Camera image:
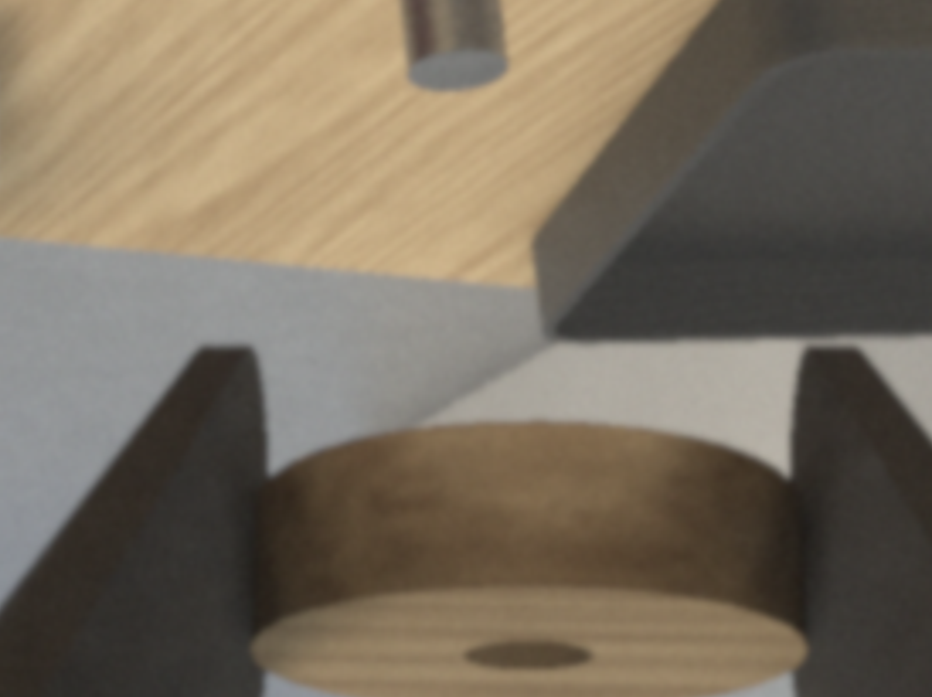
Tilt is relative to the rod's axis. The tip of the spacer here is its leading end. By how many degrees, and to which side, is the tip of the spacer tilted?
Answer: 6.4° to the right
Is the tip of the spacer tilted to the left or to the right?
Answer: The tip is tilted to the right.
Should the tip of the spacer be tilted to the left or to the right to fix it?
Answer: The tip should be tilted to the left.
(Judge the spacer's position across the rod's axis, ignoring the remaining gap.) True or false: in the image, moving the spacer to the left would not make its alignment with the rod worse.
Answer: True
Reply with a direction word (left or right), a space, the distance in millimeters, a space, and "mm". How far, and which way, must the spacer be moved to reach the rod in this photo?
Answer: left 1.3 mm
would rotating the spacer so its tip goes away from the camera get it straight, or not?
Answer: no
